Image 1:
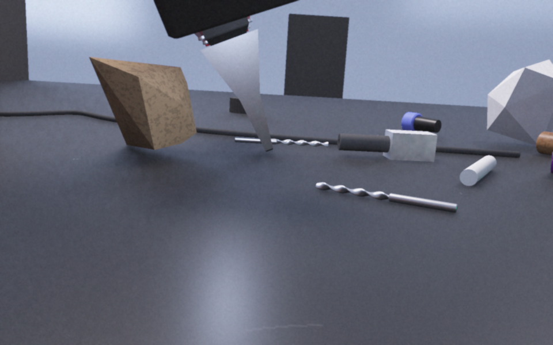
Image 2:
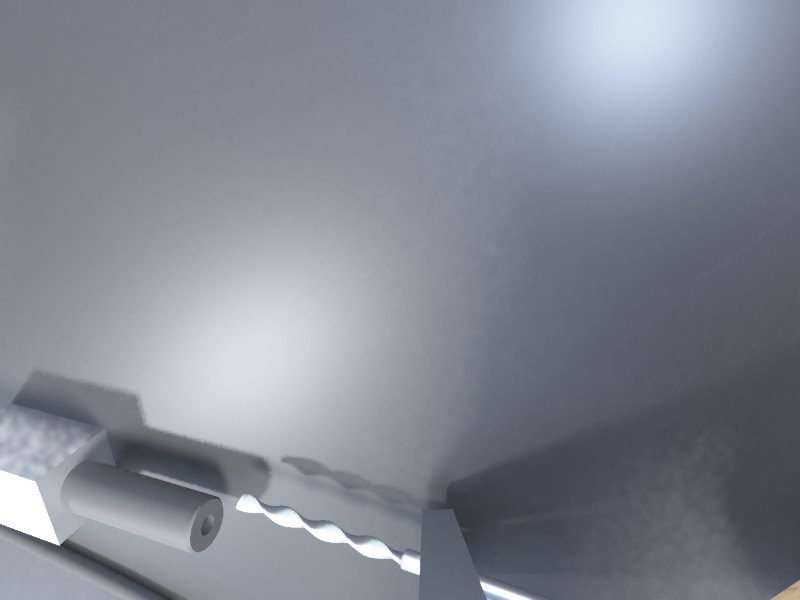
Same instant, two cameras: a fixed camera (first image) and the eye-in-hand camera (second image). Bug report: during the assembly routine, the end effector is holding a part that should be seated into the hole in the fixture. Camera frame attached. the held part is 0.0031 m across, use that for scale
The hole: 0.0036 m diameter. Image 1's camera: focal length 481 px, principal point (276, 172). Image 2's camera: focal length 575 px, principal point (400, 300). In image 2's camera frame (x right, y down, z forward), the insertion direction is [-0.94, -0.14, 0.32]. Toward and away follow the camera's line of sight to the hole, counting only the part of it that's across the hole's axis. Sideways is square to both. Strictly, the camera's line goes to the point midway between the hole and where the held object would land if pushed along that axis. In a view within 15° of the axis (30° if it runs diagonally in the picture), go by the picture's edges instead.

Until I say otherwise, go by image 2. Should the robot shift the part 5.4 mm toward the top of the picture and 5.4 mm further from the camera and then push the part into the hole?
Not yet. That move goes the wrong way. Tilt the part's rear end 3° toward the top of the picture and 4° nearer to the camera, pivoting on its leading end. Move the part 5.4 mm toward the bottom of the picture and 5.4 mm further from the camera. Then guide it straight in.
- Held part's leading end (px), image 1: (327, 144)
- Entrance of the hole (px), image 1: (338, 141)
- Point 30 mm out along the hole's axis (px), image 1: (288, 139)
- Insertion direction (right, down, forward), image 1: [1.00, 0.05, 0.06]
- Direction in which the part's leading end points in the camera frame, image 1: [1.00, 0.06, -0.02]
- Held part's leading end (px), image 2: (241, 500)
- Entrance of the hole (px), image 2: (207, 525)
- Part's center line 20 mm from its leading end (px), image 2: (347, 538)
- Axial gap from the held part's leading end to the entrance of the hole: 7.6 mm
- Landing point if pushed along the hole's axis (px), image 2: (204, 489)
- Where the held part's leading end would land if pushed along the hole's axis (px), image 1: (341, 145)

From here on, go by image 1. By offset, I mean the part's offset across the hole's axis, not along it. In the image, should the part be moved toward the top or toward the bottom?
Top

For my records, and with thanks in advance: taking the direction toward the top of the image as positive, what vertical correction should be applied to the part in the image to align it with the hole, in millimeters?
+2.0 mm
